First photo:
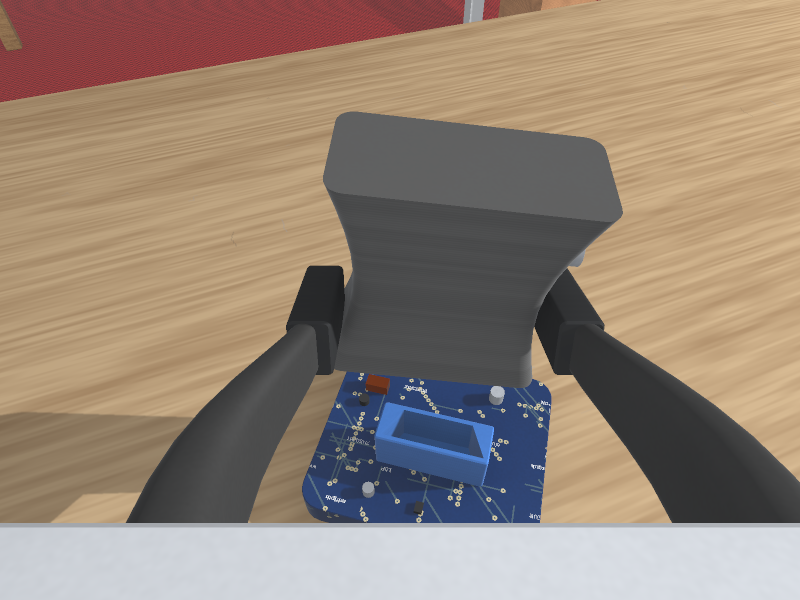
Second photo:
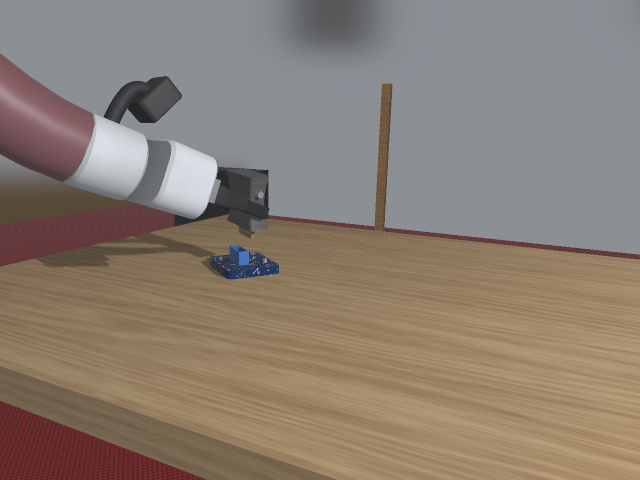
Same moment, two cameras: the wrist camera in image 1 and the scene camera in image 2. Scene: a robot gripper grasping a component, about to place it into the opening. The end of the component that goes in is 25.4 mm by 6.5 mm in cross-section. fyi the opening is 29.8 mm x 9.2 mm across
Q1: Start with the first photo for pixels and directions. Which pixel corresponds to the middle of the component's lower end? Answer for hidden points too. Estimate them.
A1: (424, 366)
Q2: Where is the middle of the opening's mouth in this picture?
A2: (434, 431)
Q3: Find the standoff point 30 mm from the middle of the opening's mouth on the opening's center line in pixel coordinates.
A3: (440, 371)
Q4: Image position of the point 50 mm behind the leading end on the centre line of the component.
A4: (453, 245)
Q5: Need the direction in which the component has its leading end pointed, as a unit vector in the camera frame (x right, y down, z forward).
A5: [-0.09, 0.62, 0.78]
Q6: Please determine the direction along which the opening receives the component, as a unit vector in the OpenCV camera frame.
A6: [0.00, 0.67, 0.74]
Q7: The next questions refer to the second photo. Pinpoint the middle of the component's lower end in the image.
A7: (247, 235)
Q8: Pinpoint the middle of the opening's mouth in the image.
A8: (239, 248)
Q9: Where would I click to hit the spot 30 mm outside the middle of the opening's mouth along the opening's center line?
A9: (238, 222)
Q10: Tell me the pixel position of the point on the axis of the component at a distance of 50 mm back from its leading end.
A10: (247, 192)
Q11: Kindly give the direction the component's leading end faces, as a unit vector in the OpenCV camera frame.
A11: [-0.04, 0.95, 0.31]
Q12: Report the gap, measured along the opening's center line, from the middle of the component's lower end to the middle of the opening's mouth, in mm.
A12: 12.7 mm
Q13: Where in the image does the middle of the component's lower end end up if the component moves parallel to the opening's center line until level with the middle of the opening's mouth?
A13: (247, 246)
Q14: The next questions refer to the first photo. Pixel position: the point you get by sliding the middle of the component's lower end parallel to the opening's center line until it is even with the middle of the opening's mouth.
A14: (423, 391)
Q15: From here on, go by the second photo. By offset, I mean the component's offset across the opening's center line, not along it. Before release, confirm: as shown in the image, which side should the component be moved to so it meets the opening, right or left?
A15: Left
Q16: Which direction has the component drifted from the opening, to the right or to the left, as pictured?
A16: It has drifted to the right.
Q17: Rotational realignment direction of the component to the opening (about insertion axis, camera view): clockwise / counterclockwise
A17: clockwise
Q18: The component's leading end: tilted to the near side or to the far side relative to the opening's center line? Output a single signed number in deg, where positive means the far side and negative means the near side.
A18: 6.2
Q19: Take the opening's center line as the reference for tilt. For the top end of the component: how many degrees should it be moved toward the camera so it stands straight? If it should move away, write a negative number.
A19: -6.2°
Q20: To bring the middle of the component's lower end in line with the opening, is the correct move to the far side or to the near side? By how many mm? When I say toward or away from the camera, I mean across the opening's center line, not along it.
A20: Near side, 10.0 mm
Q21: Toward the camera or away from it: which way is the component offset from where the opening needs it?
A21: Away
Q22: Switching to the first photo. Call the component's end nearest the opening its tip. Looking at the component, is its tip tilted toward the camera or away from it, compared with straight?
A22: away
